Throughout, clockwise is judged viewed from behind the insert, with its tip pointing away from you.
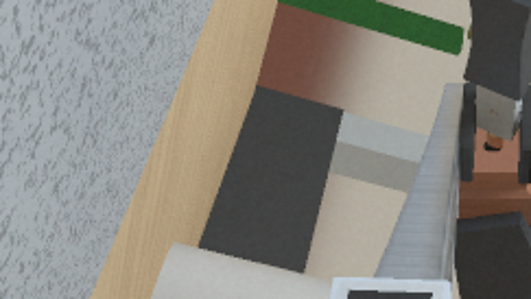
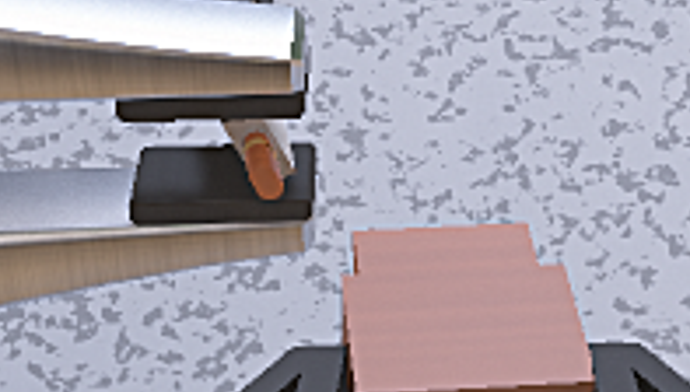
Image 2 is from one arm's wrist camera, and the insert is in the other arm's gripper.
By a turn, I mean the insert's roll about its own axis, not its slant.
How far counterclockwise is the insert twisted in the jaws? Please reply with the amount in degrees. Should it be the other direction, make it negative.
-23

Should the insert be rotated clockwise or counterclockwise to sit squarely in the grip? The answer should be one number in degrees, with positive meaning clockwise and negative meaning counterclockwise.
-23

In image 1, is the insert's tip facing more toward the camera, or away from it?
away
